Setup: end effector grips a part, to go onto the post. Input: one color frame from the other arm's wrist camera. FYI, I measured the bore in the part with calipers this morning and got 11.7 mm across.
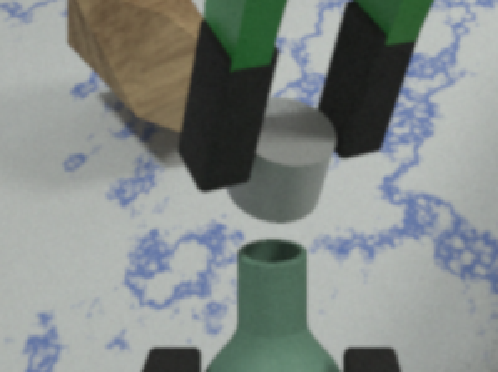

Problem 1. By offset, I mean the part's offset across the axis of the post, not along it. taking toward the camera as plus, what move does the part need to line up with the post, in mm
+1.9 mm
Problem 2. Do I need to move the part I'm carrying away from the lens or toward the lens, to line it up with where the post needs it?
I need to move it toward the lens.
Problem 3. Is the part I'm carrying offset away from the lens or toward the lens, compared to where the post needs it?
It's offset away from the lens.
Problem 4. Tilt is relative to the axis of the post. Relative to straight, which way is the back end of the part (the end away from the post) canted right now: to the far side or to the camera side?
Camera side
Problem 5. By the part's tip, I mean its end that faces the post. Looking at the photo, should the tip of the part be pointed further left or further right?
It should be pointed further right.
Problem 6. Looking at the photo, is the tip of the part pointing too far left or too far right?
It's pointing too far left.
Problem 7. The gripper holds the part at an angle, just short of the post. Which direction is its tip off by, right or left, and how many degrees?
Left, 11 degrees
